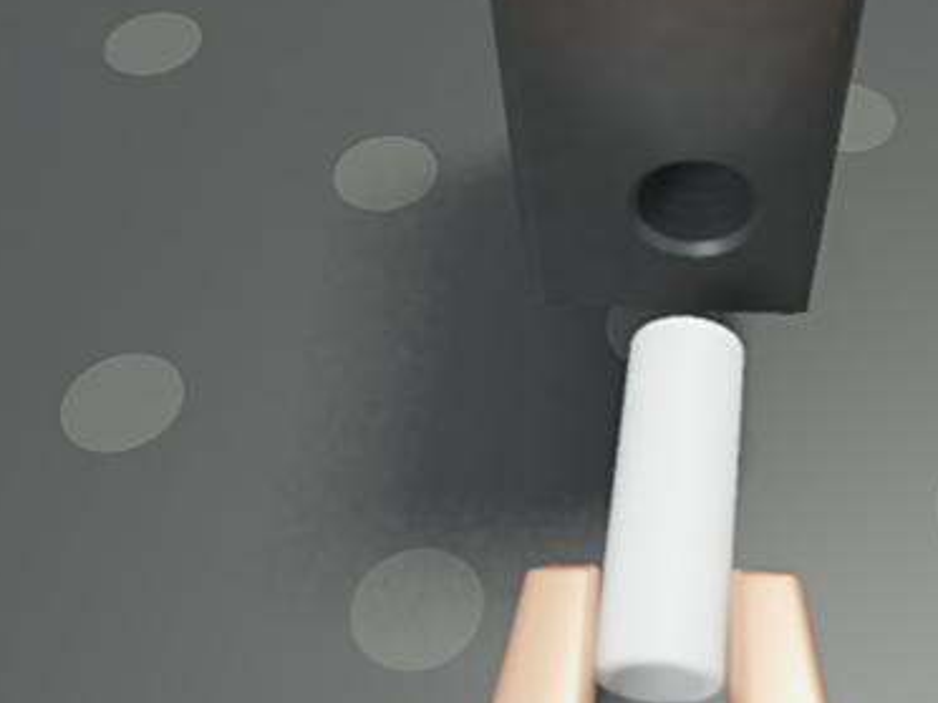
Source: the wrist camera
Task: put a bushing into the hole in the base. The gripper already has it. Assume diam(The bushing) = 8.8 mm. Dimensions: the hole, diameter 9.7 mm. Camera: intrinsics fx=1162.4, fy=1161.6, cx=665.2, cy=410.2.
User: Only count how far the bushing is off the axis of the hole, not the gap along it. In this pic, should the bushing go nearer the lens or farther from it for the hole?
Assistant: Nearer
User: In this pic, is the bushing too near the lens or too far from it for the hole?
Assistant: Too far
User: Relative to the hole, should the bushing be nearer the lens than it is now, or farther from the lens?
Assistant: Nearer
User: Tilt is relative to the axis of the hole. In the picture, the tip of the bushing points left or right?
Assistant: right
